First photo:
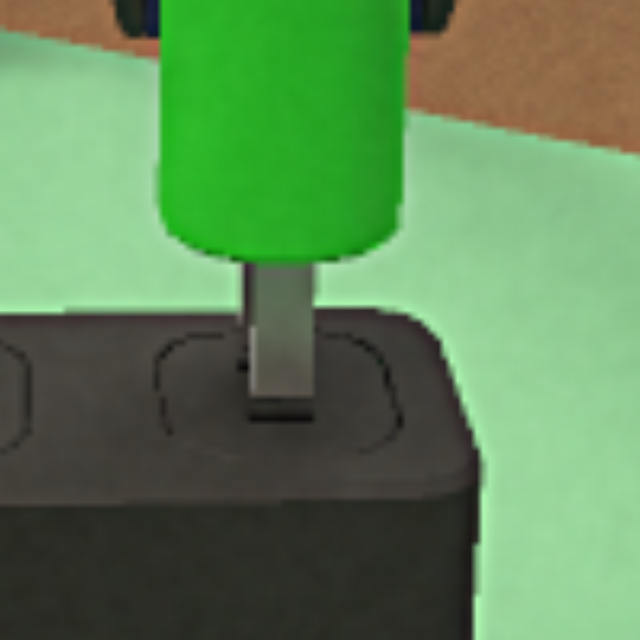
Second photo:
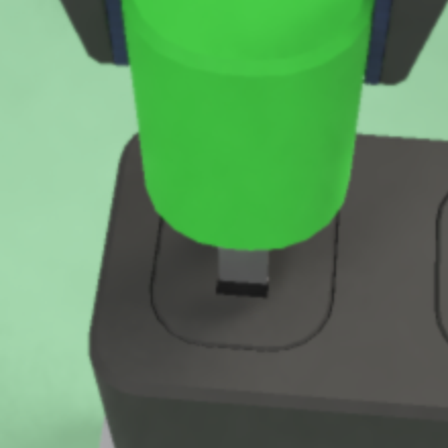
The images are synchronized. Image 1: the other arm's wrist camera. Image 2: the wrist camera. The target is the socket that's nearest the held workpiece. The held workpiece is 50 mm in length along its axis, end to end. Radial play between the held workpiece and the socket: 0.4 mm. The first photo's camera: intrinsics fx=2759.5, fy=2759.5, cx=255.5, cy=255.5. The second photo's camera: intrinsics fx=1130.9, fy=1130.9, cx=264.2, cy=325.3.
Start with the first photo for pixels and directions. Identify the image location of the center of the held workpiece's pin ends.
(275, 370)
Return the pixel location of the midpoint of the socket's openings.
(276, 391)
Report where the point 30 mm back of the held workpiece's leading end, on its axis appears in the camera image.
(282, 100)
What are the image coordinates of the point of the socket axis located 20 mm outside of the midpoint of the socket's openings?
(281, 215)
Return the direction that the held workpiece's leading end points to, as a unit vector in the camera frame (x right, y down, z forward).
[-0.02, 0.92, 0.38]
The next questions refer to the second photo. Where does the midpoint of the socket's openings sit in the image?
(246, 248)
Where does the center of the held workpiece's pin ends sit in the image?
(248, 238)
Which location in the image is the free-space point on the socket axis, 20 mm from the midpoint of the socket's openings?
(246, 162)
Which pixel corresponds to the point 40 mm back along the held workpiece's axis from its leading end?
(249, 33)
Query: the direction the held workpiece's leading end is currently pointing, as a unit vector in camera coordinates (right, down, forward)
[-0.02, 0.46, 0.89]
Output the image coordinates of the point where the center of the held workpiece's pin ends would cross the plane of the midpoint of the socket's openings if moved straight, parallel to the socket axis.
(247, 247)
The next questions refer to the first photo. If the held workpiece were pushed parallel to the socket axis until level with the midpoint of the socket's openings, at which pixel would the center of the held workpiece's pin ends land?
(274, 391)
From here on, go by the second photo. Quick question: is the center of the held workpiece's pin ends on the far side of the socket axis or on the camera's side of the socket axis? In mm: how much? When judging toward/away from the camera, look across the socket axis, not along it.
0 mm
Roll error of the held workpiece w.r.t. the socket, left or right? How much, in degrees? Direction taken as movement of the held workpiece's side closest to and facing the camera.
0°
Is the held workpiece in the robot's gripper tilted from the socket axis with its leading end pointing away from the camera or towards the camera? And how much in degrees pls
0°
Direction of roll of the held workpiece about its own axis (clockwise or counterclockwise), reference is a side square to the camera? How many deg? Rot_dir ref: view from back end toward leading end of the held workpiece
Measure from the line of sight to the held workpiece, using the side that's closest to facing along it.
clockwise, 5°
